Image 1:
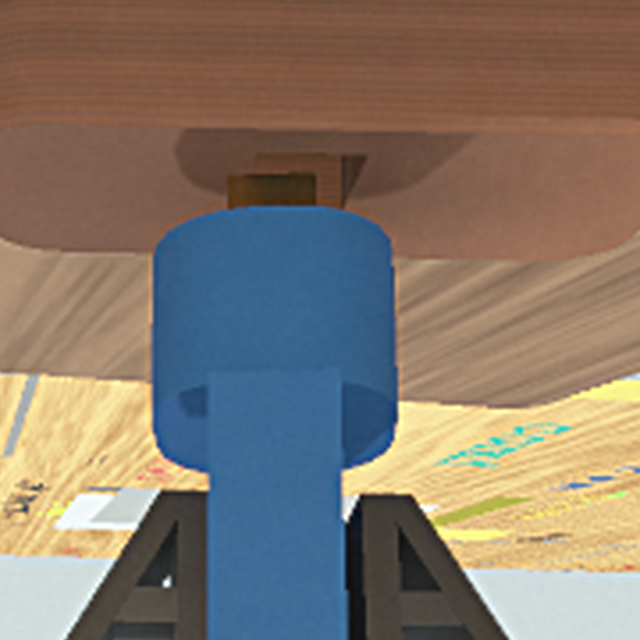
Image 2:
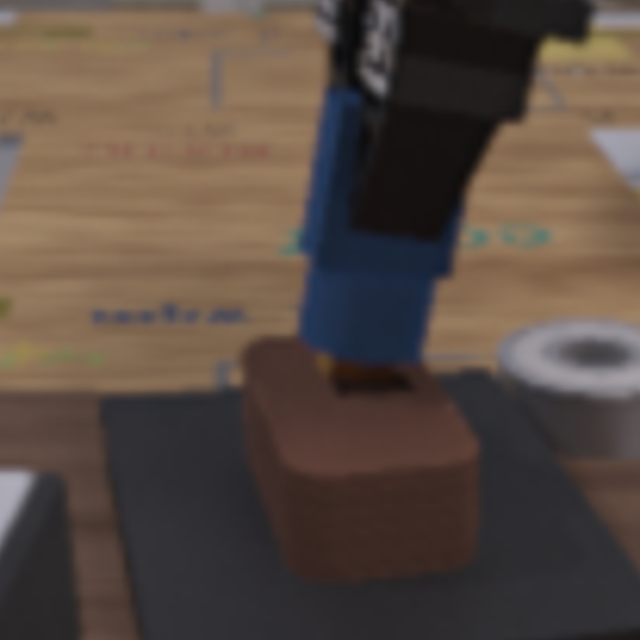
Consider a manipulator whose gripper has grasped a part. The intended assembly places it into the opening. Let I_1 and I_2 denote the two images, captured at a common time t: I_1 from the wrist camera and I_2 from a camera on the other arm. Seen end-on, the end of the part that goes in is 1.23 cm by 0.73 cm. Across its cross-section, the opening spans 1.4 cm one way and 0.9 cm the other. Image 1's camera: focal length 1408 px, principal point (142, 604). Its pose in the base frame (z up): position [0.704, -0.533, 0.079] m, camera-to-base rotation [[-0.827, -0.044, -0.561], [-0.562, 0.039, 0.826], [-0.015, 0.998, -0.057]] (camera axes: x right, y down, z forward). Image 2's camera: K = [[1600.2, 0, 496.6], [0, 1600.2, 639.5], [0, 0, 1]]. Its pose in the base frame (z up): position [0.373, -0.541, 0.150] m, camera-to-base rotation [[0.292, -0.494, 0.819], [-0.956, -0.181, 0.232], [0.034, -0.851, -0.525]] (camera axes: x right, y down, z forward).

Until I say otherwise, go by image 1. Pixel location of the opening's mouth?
(301, 184)
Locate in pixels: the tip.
(271, 210)
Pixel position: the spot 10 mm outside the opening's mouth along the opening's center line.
(300, 301)
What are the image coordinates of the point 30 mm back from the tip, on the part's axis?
(275, 542)
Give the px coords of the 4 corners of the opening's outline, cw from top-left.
(255, 152), (368, 154), (341, 213), (240, 211)
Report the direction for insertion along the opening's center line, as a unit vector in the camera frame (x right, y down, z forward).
[0.01, -1.00, 0.06]
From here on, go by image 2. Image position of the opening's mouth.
(372, 384)
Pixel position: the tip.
(354, 373)
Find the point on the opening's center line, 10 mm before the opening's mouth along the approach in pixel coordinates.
(371, 331)
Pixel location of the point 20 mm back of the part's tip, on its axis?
(374, 267)
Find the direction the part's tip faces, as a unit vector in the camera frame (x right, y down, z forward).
[-0.22, 0.86, 0.47]
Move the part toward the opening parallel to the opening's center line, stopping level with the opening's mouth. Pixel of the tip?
(354, 380)
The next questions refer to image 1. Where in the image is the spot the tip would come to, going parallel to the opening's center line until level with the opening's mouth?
(271, 195)
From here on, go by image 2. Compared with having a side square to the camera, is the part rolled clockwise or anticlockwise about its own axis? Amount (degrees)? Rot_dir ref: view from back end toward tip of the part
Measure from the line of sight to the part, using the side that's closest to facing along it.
Can't tell exactly from this view: somewhere between 8.0 degrees anticlockwise and 51.0 degrees anticlockwise. A closer look or another angle would help.
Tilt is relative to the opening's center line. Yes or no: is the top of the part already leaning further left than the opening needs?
no
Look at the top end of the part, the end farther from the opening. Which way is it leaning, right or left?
Right
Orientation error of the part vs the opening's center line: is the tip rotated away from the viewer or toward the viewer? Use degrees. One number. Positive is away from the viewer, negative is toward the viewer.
-2.3
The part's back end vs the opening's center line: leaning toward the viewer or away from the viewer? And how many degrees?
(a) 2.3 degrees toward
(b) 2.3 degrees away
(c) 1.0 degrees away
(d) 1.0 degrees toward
b
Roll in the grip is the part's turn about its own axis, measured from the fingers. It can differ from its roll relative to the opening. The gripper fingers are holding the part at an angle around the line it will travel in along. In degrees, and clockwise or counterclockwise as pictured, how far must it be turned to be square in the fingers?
6.4 degrees, clockwise
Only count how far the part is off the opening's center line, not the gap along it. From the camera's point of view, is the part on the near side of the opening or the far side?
The far side.
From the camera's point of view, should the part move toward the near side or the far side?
Toward the near side.
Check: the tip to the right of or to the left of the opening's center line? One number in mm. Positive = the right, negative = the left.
-3.2
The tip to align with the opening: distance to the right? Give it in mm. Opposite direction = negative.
3.2
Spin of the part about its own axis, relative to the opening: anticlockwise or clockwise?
Anticlockwise
